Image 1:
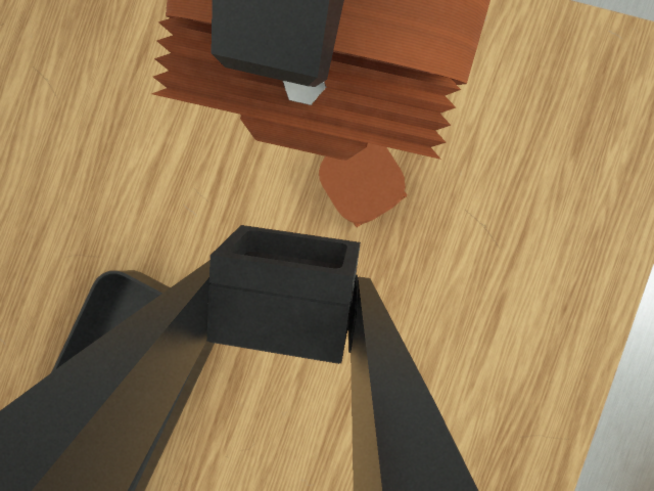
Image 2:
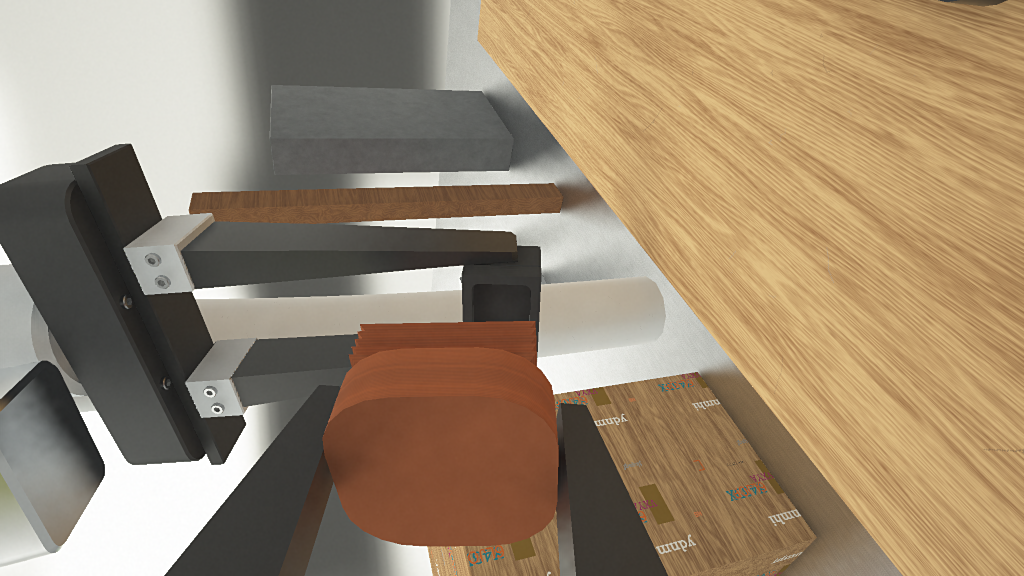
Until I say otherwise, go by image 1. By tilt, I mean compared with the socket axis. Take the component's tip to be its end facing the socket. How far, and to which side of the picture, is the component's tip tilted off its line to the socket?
6° to the left

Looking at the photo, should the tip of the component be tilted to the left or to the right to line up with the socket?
To the right.

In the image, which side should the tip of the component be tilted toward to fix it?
Right

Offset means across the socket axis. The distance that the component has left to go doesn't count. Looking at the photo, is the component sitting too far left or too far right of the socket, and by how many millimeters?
Too far right, 1 mm

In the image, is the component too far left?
No

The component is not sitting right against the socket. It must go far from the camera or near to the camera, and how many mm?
Far from the camera, by 12 mm.

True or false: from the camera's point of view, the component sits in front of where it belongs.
True

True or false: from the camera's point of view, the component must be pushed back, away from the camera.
True
